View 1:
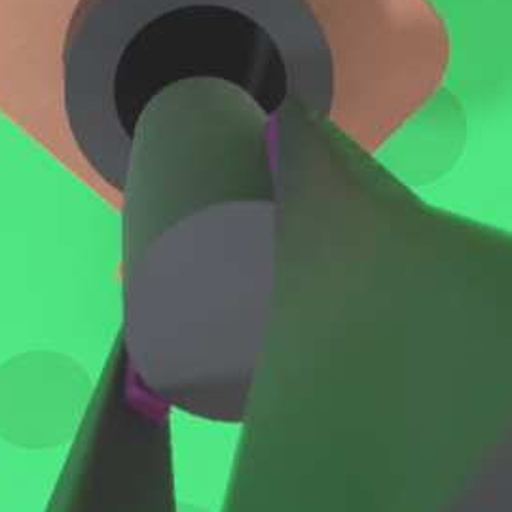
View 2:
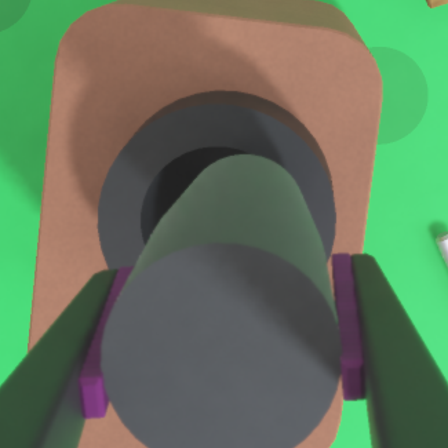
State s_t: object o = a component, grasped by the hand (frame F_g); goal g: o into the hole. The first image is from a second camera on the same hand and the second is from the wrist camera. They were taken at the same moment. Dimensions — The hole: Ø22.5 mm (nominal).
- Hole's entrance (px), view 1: [200, 88]
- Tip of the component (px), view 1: [201, 140]
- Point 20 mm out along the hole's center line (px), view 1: [219, 146]
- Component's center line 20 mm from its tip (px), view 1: [217, 204]
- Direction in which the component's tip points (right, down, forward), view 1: [-0.08, -0.25, 0.96]
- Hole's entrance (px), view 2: [217, 221]
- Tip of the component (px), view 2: [244, 212]
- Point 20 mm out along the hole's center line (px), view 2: [204, 268]
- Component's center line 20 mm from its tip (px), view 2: [236, 263]
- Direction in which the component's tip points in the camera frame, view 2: [-0.04, -0.12, 0.99]
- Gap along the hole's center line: 5.0 mm
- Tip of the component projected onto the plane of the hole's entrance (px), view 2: [246, 202]
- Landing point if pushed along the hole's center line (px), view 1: [196, 125]

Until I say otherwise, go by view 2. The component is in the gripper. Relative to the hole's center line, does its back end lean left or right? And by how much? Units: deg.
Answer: 1 degree right

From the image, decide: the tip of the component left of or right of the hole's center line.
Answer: Right

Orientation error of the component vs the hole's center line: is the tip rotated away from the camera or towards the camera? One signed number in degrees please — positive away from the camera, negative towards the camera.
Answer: -1

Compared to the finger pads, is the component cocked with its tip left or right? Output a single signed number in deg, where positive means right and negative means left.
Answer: 0

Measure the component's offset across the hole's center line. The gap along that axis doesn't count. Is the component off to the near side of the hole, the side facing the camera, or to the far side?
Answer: near

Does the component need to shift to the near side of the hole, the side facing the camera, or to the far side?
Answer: far
